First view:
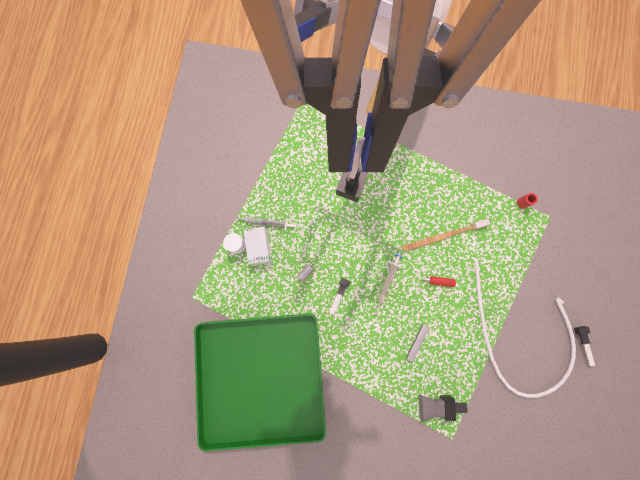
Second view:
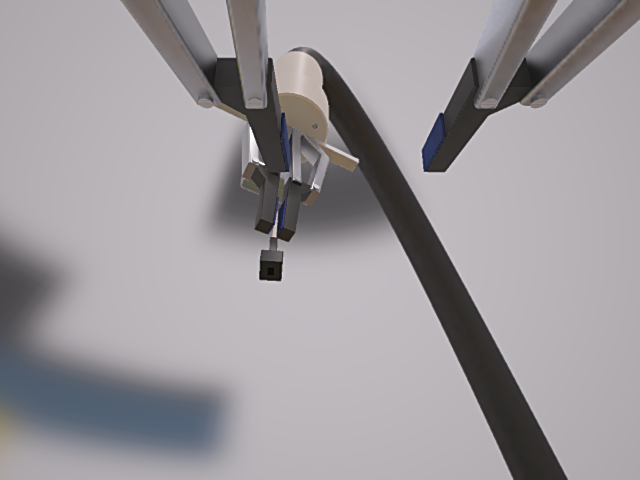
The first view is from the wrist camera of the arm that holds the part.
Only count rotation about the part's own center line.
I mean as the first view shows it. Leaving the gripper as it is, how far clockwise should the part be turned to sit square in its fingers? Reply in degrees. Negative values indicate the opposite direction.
-22

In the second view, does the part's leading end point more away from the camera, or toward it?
toward

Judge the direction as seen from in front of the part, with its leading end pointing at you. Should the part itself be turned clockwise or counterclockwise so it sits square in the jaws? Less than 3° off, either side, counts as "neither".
clockwise
